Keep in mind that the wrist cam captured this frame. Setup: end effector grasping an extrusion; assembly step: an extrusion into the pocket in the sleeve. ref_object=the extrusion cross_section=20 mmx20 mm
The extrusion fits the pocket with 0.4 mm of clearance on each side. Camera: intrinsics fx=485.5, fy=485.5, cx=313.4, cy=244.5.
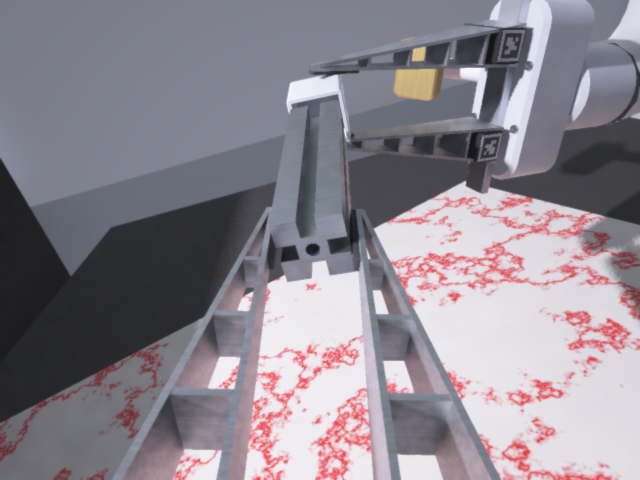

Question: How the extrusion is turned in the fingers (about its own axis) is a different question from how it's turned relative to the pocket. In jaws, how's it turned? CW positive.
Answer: -13.7°
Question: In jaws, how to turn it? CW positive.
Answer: +13.7°
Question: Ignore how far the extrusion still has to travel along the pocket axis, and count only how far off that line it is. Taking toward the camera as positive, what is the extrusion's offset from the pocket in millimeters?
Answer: 2.3 mm
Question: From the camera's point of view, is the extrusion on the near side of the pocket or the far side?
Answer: The near side.
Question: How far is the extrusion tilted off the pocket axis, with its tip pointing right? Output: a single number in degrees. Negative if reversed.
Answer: 0.5
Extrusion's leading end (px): x=319, y=127
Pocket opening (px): x=319, y=121
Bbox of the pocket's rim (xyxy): [290, 93, 346, 147]
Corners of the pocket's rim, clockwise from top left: x=290, y=104, x=338, y=93, x=346, y=138, x=301, y=147
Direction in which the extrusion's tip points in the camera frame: [0.03, -0.59, 0.81]
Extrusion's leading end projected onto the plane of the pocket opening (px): x=319, y=116
